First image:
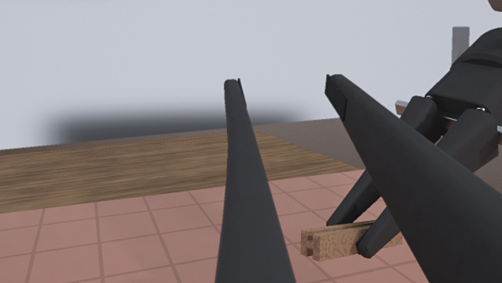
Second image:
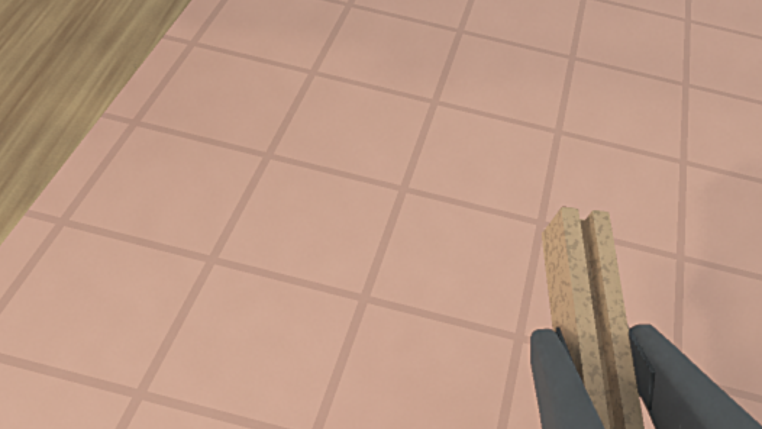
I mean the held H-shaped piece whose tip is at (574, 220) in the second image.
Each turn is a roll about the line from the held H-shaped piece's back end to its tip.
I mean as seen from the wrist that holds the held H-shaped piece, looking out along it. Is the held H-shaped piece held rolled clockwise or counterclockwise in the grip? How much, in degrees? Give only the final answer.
Clockwise, 15.5 degrees

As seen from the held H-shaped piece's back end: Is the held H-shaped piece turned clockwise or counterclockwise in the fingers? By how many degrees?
Clockwise, 15.5 degrees

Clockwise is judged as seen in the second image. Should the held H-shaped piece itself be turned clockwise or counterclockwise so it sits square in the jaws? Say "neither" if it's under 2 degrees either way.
Counterclockwise
